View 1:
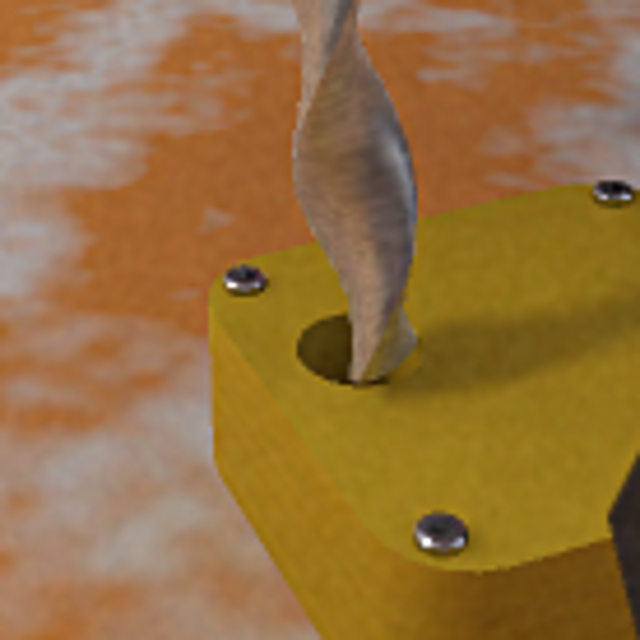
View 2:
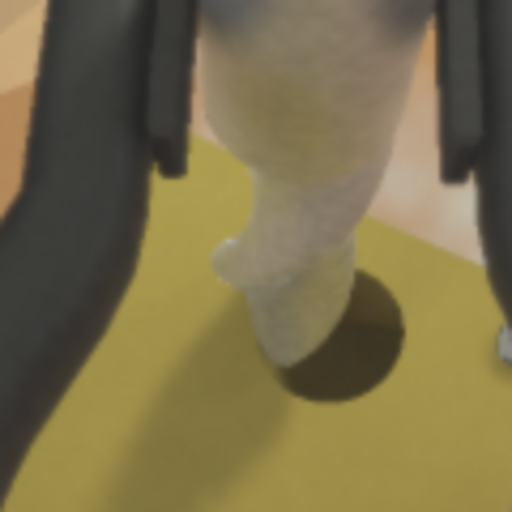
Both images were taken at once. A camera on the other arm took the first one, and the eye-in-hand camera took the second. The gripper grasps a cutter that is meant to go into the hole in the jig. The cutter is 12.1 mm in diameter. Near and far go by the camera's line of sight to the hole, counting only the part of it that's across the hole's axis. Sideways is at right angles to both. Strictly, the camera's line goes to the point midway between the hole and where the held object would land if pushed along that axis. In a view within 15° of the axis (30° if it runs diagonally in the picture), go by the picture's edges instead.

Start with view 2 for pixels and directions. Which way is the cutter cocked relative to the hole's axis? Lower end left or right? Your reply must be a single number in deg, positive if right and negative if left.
-10

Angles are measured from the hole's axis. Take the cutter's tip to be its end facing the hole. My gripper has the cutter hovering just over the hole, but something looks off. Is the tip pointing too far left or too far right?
Too far left.

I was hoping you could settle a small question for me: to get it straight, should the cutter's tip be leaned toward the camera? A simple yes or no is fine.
Yes

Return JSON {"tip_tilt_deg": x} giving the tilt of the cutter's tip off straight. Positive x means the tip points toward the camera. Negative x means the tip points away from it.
{"tip_tilt_deg": -7}

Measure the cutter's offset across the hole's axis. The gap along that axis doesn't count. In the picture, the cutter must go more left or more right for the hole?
More right

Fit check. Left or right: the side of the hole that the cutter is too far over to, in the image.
Left

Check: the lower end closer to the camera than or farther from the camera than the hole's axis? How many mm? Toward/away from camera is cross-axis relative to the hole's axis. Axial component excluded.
Farther, 4 mm

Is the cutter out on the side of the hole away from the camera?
Yes
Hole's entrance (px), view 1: (360, 348)
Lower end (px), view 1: (383, 354)
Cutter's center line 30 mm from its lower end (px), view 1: (338, 85)
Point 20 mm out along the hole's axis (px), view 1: (364, 187)
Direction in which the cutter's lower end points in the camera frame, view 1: [0.21, 0.90, 0.39]
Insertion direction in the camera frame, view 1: [0.05, 0.84, 0.54]
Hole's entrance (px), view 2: (330, 333)
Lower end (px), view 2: (278, 305)
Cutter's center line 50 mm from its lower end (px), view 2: (306, 69)
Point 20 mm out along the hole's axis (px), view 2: (291, 269)
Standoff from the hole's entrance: 2 mm
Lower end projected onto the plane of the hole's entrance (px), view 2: (283, 312)
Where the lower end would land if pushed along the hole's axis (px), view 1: (382, 373)

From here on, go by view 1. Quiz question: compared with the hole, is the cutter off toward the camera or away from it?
Toward it
